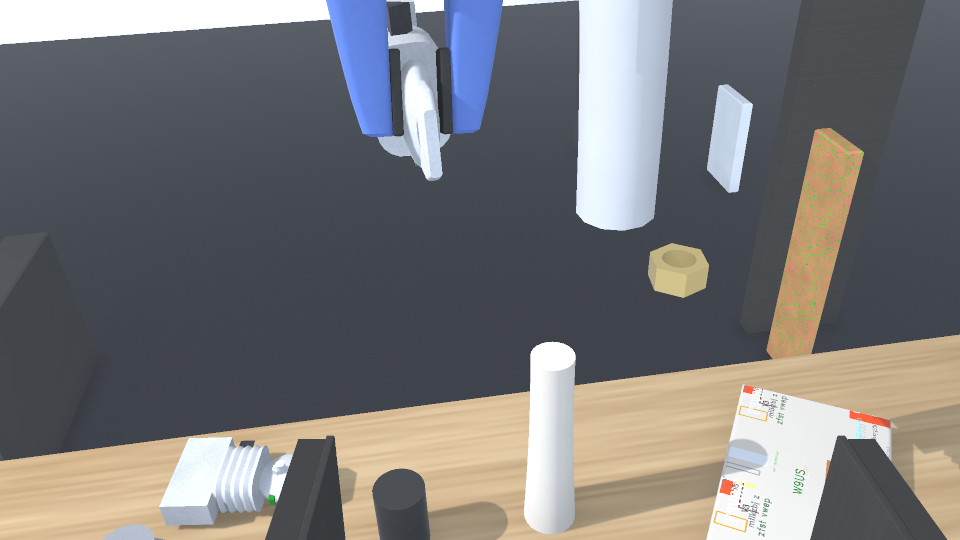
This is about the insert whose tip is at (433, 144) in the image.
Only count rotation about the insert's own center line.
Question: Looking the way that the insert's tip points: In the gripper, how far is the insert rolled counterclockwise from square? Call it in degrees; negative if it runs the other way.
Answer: -7
